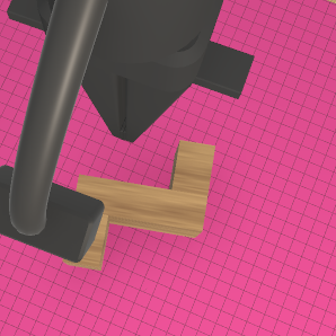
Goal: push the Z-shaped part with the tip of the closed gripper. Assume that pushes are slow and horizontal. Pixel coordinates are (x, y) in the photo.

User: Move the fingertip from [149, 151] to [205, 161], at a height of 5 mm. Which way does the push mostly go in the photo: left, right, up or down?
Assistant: right

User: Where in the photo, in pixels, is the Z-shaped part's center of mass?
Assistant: [139, 207]

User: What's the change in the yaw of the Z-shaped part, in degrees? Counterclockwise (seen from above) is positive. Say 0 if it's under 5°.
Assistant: -26
